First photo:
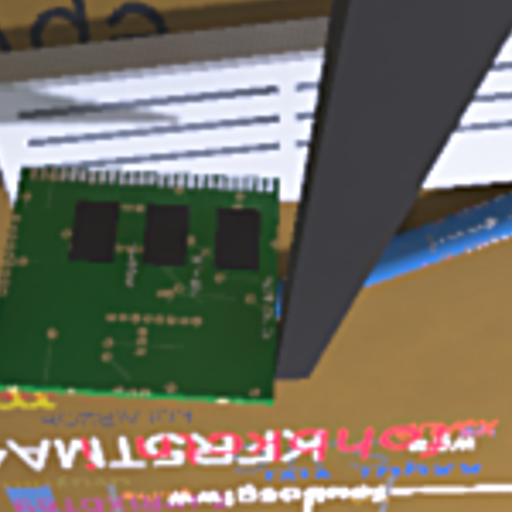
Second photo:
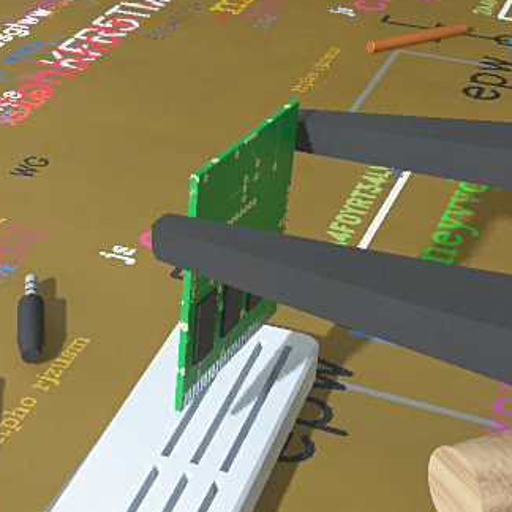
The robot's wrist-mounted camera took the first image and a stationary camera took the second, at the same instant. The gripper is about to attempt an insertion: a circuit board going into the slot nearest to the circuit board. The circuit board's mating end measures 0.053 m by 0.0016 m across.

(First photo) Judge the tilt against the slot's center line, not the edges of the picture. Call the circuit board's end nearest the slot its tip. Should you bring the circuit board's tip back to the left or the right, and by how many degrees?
The left, 3°

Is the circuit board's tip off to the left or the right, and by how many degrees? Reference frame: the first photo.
The right, 3°

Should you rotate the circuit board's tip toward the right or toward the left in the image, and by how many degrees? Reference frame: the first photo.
Toward the left, 3°

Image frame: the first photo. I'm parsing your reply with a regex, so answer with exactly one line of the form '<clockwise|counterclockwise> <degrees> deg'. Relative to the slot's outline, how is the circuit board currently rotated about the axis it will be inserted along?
clockwise 7 deg

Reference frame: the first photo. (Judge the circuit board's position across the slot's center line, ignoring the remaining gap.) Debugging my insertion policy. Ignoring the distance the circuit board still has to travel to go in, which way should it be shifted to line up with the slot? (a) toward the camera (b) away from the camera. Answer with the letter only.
a
